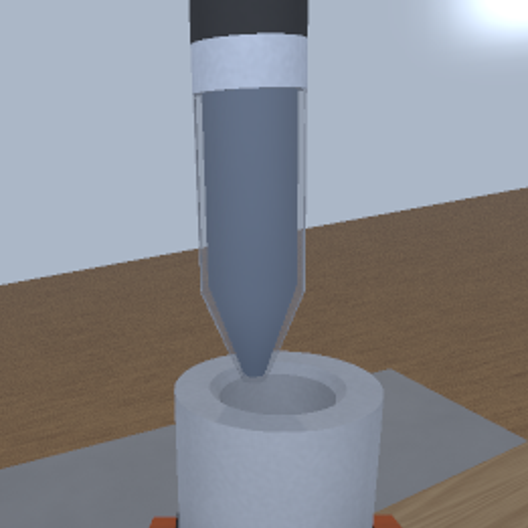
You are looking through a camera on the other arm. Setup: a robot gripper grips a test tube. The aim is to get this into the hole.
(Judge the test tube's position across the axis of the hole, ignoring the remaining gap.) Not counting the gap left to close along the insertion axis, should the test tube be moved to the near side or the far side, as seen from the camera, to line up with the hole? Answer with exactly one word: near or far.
near
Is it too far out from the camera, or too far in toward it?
Too far out from the camera, 1.6 mm.
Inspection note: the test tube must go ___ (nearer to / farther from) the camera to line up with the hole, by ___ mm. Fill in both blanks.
Nearer to, 1.6 mm
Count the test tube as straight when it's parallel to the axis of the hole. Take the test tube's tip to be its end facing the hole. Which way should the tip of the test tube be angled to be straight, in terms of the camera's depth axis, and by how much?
Away from the camera, 4°
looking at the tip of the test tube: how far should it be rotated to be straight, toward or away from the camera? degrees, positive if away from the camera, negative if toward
+4°
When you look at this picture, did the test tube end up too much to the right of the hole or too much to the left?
left
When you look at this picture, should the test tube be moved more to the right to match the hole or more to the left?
right
